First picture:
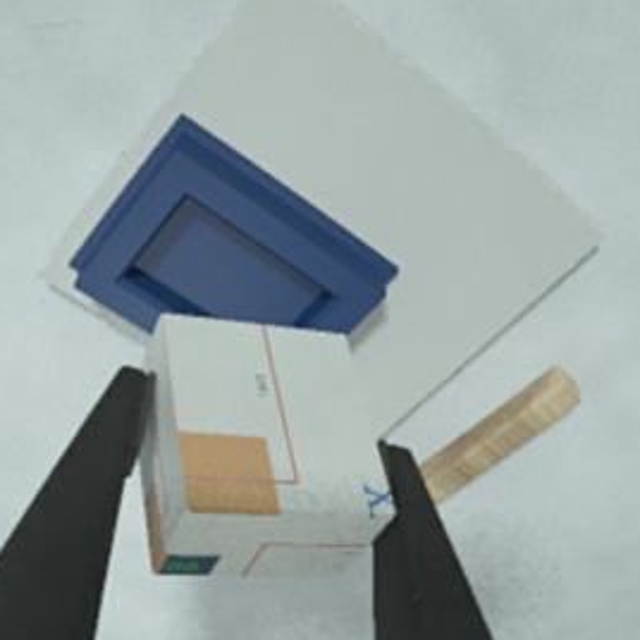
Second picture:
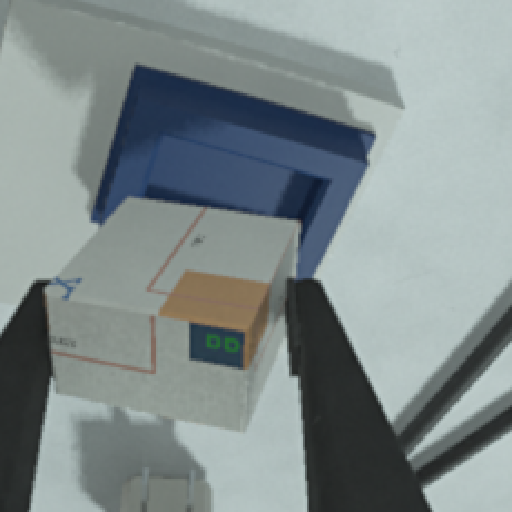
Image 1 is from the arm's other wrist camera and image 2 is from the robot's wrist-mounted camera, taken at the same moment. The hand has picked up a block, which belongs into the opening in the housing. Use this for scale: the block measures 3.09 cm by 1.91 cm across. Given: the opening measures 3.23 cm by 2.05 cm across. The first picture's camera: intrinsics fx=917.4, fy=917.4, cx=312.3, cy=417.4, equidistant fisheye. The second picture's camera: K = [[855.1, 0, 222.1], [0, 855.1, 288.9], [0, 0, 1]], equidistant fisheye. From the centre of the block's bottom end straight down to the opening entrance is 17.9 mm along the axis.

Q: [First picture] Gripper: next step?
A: Tilt the block's rear end 13 degrees to the left and 13 degrees toward the viewer, pivoting on its leading end. Twist it 18 degrees clockwise, as seen from its rear end. Shift the block 2.9 mm to the left and 1.6 mm toward the viewer. Then guide it straight in.
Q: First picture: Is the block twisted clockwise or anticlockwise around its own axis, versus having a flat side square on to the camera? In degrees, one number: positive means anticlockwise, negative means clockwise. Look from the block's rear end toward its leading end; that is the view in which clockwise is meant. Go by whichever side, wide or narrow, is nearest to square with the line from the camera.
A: -26
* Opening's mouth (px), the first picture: (228, 290)
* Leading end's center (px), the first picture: (236, 360)
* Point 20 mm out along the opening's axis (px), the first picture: (218, 357)
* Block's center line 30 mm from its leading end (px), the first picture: (267, 519)
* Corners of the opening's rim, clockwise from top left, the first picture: (186, 200), (334, 301), (265, 371), (122, 281)
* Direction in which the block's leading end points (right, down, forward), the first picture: [-0.20, -0.81, 0.56]
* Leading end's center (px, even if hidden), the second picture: (211, 255)
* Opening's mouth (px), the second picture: (228, 202)
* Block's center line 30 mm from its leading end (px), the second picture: (154, 347)
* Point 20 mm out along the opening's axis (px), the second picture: (229, 267)
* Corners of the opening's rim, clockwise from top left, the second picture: (163, 138), (324, 182), (287, 261), (135, 222)
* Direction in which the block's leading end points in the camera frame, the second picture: [0.27, -0.49, 0.83]
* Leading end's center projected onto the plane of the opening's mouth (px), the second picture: (212, 198)
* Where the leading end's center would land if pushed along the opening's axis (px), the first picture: (243, 300)
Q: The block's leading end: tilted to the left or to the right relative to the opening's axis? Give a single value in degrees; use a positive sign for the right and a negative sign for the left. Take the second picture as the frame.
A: 16
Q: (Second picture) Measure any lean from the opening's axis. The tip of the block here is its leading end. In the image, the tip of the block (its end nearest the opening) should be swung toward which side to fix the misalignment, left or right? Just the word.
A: left
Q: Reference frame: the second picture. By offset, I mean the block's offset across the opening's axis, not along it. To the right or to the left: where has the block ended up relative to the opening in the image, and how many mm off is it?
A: To the left, 3.1 mm
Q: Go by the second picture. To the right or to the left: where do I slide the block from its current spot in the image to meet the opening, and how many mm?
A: To the right, 3.1 mm
